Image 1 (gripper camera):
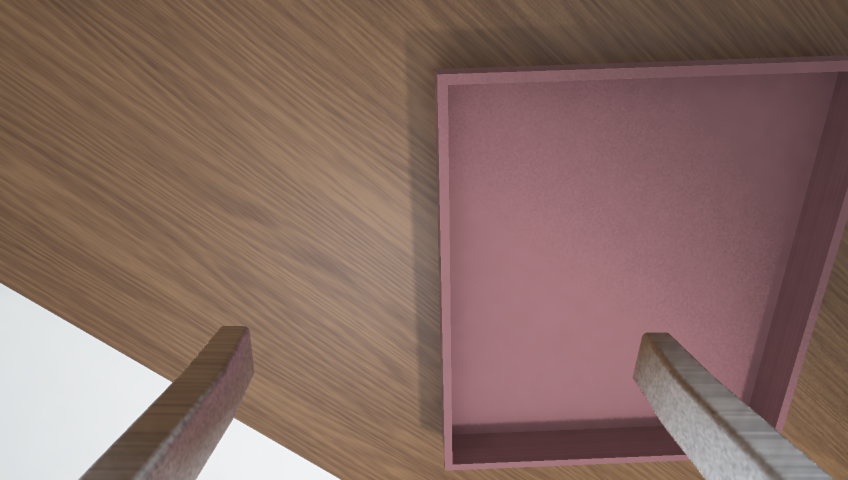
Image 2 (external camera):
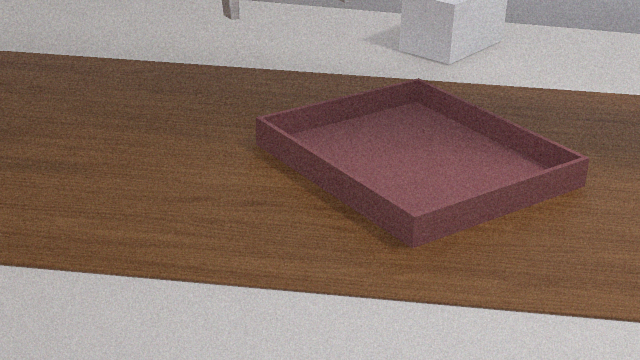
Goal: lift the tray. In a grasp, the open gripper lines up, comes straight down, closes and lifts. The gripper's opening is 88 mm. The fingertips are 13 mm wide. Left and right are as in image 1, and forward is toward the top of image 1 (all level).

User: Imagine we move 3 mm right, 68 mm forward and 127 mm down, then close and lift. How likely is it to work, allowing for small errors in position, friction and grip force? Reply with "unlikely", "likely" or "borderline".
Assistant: unlikely

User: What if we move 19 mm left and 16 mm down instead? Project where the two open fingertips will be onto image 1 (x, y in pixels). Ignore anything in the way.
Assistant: (195, 315) and (539, 320)

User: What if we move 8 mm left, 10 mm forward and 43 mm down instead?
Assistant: (261, 238) and (558, 244)

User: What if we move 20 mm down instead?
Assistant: (273, 306) and (606, 312)
